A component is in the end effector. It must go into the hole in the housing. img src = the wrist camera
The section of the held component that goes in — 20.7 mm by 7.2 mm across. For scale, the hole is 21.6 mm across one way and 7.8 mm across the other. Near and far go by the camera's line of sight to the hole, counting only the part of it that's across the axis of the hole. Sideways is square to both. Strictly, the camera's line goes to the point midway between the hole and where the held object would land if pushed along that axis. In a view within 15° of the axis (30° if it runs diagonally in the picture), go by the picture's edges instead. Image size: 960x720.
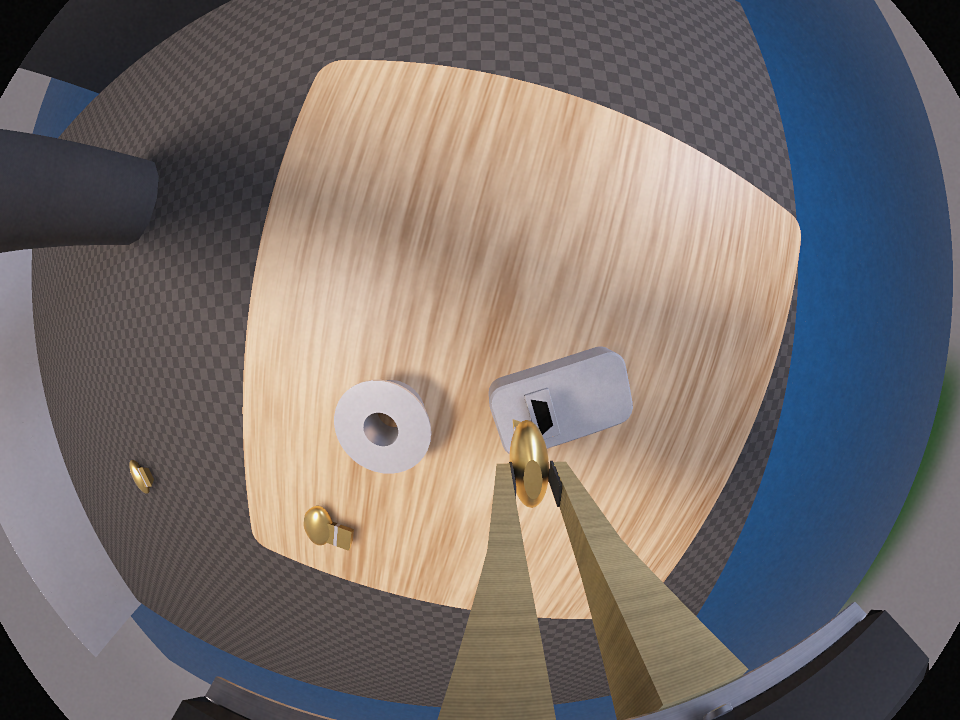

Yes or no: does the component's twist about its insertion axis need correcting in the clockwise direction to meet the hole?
No
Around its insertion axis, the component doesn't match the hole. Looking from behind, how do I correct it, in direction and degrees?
Counter-clockwise by 11°
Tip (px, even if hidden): [521, 437]
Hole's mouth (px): [543, 416]
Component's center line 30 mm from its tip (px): [530, 471]
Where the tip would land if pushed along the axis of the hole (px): [517, 421]
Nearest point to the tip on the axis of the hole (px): [549, 431]
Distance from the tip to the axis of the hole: 13 mm
